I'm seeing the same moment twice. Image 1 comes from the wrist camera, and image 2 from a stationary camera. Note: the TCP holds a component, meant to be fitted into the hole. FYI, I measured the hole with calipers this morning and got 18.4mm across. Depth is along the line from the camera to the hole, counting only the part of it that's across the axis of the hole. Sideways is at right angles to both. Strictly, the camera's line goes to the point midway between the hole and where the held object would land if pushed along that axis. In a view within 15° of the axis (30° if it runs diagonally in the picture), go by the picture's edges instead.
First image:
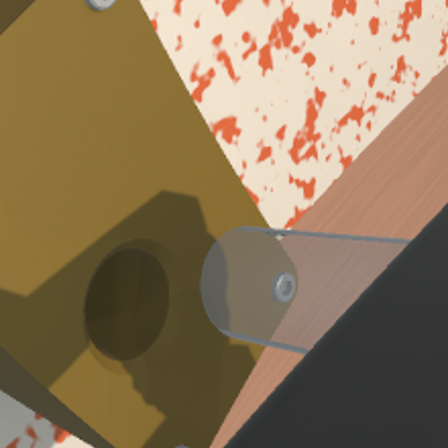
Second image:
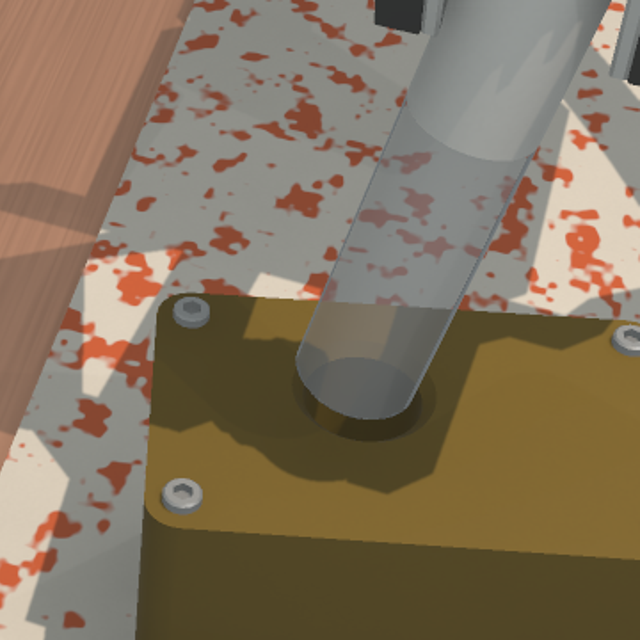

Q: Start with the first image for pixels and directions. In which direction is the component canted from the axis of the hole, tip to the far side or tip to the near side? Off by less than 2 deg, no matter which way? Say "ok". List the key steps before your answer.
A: Tip at x=241, y=282
20 mm back along its center line: x=326, y=295
If it were straight, that would be at x=339, y=310
The difference has a component of 14.8 px to the near side
At about 4.0 px/mm, that's 14.8 / 4.0 = 3.7 mm
Its tail end leans asin(3.7 / 20) = 11° that way, so its tip points to the far side
=> far side
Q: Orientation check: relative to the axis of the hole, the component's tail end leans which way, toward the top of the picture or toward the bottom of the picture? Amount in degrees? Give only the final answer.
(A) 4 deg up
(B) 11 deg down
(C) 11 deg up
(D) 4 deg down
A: A
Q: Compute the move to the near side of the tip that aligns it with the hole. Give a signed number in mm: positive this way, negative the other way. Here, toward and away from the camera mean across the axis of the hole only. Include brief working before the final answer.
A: The first image: tip at x=241, y=282, hole at x=135, y=307
The second image: tip at x=353, y=378, hole at x=364, y=389
Let g be the gap along the axis, d the offset away from the first image's camera, and s the offset downward in the first image
s ≈ -9.3 mm
In the first image it looks 14.8 mm out along the axis: 0.67 g + 0.74 d + 0.04 s = 14.8
In the second image it looks 1.3 mm out along the axis: 0.72 g - 0.38 d + 0.58 s = 1.3
Solving: g = 13.6 mm, d = 8.2 mm
=> 8.2
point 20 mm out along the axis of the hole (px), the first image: x=220, y=340
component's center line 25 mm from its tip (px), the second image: x=412, y=249
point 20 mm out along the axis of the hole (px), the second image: x=381, y=292
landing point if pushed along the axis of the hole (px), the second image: x=341, y=444
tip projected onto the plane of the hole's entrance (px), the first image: x=185, y=265
